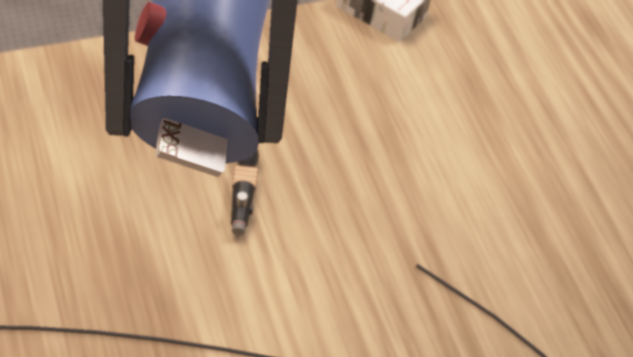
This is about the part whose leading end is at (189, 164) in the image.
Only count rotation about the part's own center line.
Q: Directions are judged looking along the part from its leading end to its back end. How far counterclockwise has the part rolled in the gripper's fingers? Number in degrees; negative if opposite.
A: -23

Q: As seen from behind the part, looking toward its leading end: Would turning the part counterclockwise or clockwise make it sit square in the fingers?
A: Clockwise

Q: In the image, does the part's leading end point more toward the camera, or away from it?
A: Toward
